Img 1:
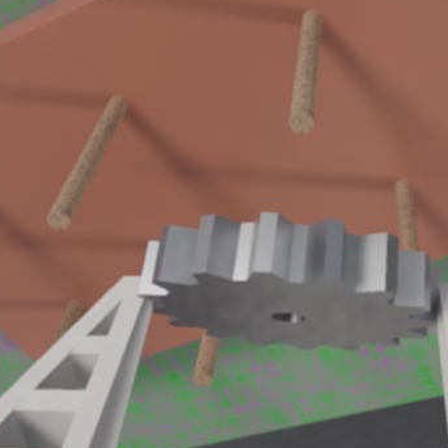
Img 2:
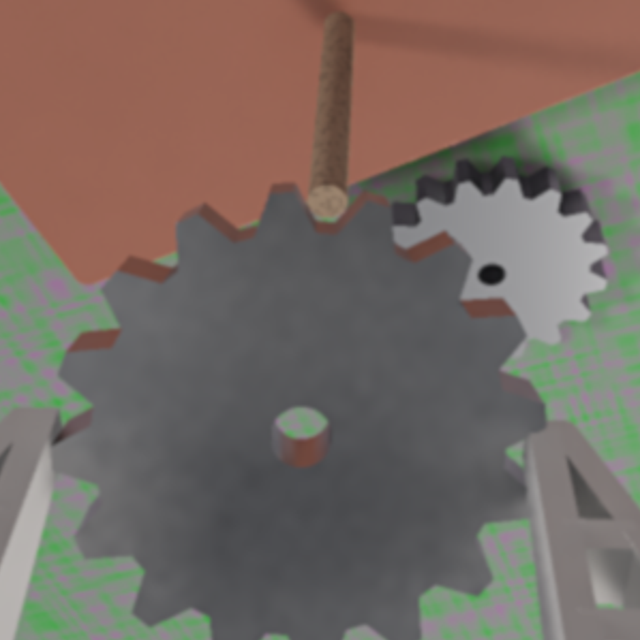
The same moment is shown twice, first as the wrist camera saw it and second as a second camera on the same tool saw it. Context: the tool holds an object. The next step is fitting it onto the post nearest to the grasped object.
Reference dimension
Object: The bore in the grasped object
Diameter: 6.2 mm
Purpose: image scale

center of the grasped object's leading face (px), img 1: (293, 267)
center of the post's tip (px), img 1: (301, 123)
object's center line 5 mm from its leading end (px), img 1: (290, 295)
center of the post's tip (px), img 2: (327, 201)
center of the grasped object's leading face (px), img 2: (301, 410)
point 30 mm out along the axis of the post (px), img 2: (317, 347)
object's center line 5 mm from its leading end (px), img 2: (301, 425)
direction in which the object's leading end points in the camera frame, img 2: [-0.06, -0.09, 0.99]
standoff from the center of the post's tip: 43 mm
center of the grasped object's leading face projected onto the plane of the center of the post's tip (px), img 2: (319, 188)
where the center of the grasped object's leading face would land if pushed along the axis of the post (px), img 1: (306, 131)

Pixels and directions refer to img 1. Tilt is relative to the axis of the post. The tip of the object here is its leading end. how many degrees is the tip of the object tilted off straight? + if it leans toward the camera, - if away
+28°

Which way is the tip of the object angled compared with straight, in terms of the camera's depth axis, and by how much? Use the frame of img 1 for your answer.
Toward the camera, 28°

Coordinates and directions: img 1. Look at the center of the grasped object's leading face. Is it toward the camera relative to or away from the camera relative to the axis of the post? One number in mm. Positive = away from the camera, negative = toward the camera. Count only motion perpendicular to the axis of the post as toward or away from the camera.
2

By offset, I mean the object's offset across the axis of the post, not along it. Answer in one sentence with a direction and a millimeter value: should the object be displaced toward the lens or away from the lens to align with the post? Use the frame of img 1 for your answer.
It should be displaced 2 mm toward the lens.

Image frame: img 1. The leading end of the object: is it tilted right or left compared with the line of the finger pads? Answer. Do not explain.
right

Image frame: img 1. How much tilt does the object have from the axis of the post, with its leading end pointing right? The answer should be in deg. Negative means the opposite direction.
0
